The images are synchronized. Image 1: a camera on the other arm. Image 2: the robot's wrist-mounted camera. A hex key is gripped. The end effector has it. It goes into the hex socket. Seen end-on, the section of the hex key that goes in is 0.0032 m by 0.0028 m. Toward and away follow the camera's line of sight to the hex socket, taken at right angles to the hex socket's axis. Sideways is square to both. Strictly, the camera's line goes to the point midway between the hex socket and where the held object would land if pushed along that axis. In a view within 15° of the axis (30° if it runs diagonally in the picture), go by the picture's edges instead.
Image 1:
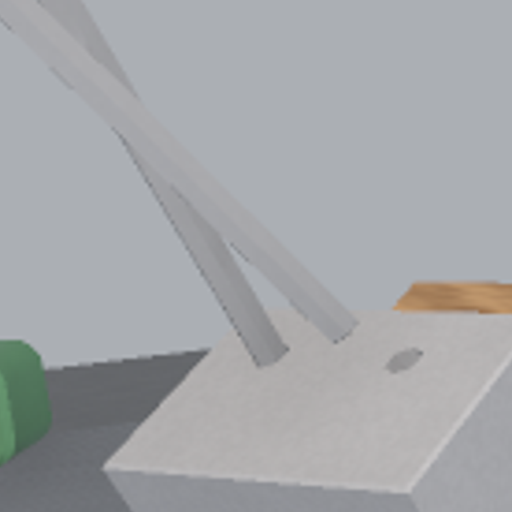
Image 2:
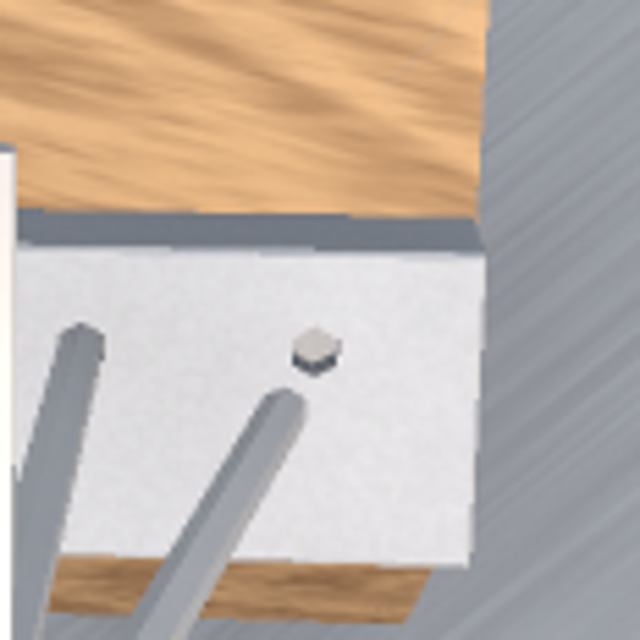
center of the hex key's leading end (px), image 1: [344, 330]
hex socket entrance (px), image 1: [403, 360]
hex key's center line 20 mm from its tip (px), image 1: [170, 159]
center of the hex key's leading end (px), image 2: [286, 407]
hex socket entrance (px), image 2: [314, 352]
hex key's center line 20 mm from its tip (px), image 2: [208, 540]
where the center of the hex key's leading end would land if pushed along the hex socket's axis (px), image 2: [285, 386]
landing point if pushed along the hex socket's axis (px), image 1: [371, 378]
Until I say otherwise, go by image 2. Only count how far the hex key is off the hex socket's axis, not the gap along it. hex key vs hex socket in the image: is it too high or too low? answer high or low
low
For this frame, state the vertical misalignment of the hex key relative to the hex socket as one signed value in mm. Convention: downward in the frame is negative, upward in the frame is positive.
-2.4 mm
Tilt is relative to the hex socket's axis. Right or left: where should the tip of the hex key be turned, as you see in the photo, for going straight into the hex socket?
left
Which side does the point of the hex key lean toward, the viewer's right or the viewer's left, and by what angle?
The viewer's right, 13°
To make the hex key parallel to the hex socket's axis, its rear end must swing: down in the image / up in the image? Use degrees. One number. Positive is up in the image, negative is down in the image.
8
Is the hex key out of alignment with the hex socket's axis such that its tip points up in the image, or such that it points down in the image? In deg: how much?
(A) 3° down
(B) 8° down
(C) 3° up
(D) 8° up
D
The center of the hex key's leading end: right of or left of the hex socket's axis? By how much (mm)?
1.8 mm left
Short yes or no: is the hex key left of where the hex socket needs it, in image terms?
Yes
